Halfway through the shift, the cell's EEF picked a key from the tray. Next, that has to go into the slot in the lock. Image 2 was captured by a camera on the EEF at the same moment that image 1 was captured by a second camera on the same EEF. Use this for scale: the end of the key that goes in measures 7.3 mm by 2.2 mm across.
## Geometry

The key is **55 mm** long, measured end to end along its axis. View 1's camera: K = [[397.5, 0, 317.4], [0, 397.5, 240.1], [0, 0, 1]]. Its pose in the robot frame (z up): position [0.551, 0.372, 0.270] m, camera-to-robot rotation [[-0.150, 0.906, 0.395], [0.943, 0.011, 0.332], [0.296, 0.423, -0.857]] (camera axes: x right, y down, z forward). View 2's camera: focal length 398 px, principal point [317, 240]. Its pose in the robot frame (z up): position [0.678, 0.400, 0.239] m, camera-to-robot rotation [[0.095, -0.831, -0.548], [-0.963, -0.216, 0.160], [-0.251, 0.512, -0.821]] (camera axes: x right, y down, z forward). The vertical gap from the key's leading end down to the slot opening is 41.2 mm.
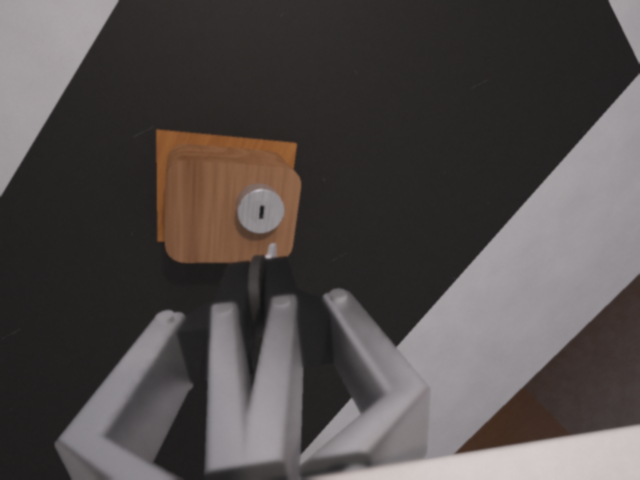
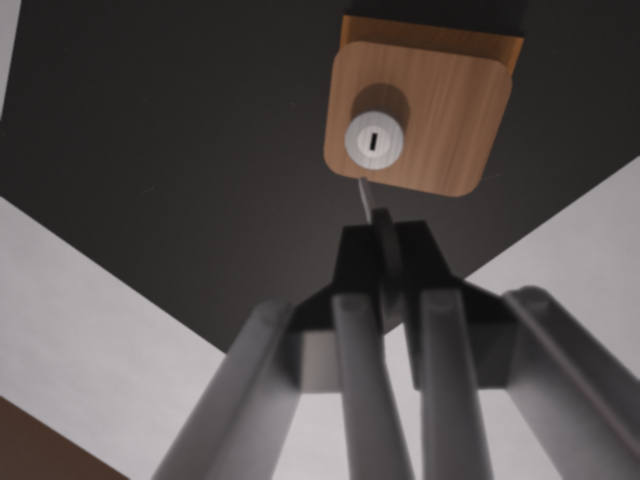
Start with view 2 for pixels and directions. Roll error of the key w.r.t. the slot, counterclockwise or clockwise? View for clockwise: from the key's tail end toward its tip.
counterclockwise
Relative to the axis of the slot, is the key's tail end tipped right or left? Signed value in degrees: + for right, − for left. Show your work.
Tip at [362, 182]
50 mm back along its center line: [392, 284]
If it were straight, that would be at [326, 270]
The difference has a component of 66.2 px right
At about 4.46 px/mm, that's 66.2 / 4.46 = 14.8 mm
Its tail end leans asin(14.8 / 50) = 17° that way, so its tip points left
Final answer: 17
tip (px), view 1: [273, 245]
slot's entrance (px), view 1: [261, 212]
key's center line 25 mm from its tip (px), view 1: [267, 271]
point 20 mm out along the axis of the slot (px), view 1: [268, 227]
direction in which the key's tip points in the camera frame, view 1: [-0.01, -0.37, 0.93]
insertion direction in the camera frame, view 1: [-0.30, -0.42, 0.86]
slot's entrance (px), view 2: [373, 141]
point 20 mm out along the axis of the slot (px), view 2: [366, 158]
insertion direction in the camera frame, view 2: [0.25, -0.51, 0.82]
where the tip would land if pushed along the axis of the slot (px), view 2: [378, 143]
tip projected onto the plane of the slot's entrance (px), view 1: [257, 211]
